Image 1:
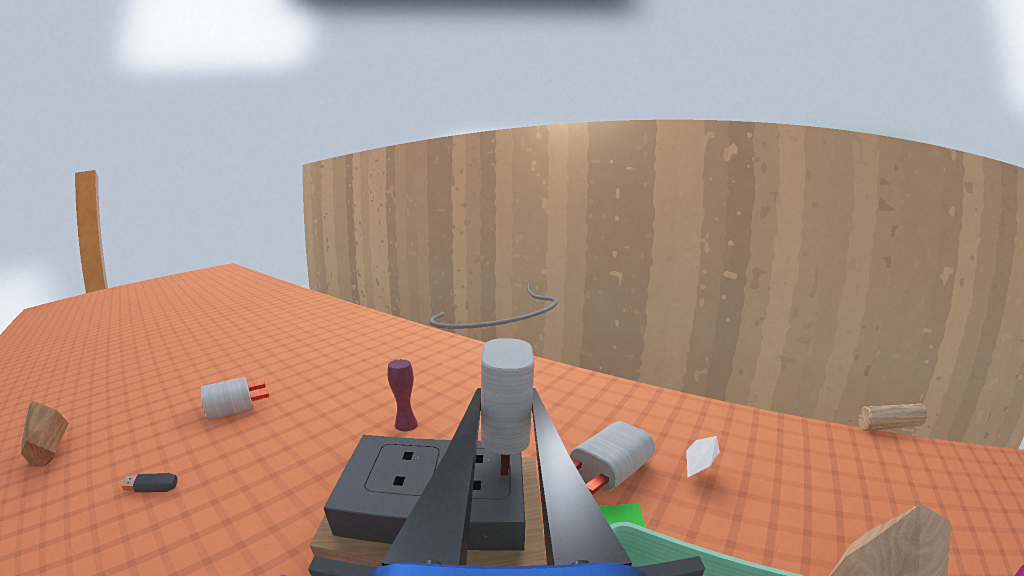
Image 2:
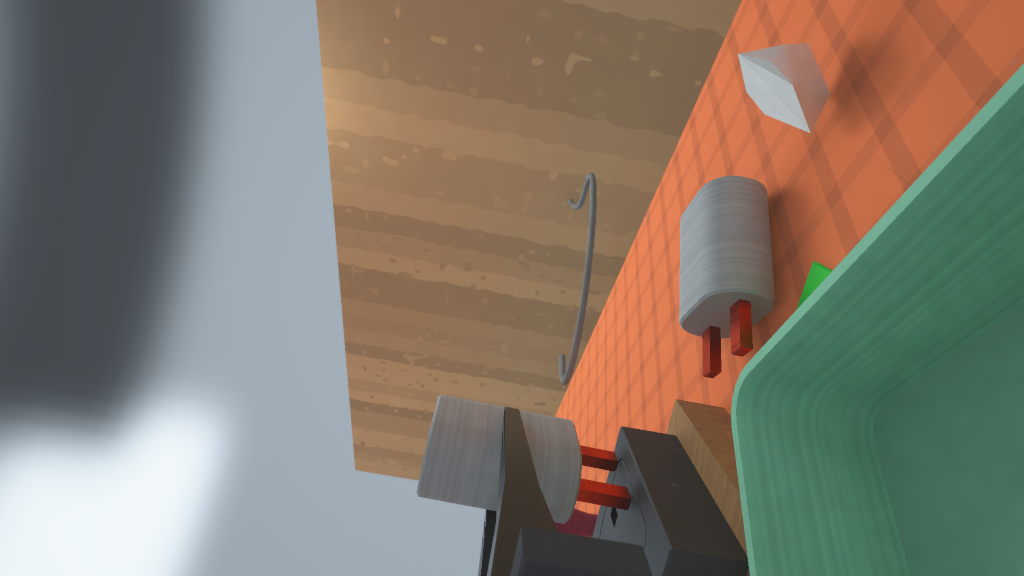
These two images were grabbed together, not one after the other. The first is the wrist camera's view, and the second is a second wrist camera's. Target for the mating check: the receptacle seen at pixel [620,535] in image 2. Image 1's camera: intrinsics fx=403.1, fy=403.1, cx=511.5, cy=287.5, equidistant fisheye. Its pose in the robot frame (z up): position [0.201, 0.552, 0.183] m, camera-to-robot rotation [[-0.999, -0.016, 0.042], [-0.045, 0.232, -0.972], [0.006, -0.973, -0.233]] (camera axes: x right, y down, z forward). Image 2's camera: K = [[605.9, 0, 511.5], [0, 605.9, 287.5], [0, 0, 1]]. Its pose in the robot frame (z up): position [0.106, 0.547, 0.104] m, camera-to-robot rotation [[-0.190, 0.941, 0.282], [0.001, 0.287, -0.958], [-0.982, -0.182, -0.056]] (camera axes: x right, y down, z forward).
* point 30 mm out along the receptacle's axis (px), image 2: (526, 520)
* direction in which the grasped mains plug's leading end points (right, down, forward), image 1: [-0.03, 0.97, 0.23]
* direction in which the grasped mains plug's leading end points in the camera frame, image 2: [0.98, 0.21, 0.06]
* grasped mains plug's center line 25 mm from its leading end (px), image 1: (505, 421)
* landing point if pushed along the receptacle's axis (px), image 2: (624, 479)

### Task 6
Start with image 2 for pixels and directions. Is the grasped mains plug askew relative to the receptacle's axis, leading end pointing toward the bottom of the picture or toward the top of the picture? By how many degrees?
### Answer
1° down

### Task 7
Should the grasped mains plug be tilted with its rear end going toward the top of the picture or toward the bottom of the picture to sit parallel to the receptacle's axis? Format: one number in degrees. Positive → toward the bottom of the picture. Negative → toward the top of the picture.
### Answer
1
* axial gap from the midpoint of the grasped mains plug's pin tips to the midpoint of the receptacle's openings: 1.1 mm

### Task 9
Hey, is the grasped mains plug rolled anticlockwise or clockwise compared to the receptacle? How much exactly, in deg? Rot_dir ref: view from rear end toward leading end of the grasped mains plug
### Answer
0°
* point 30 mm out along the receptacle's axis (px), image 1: (475, 424)
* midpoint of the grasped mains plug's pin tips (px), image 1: (504, 459)
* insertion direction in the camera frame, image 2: [0.98, 0.18, 0.06]

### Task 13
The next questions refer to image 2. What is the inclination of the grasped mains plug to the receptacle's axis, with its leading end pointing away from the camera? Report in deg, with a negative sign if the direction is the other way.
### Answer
1

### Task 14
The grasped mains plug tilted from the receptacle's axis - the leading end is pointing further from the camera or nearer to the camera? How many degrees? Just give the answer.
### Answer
1° further
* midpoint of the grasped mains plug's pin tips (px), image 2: (621, 479)
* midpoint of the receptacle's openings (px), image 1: (477, 471)
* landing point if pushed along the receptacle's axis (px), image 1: (504, 461)
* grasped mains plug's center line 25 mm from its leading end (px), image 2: (546, 464)

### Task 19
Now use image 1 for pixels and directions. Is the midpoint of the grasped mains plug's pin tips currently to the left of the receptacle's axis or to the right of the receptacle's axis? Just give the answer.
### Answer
right

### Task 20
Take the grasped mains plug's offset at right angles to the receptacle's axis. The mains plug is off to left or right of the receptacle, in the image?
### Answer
Right

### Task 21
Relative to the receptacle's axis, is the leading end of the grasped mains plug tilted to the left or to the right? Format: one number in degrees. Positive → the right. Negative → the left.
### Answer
-1
